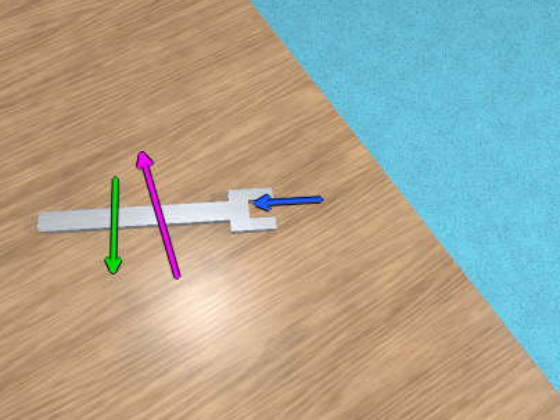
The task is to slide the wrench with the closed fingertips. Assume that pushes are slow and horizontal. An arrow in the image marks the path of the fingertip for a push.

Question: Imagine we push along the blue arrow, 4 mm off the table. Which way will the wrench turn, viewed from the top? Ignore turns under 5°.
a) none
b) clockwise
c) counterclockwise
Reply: a
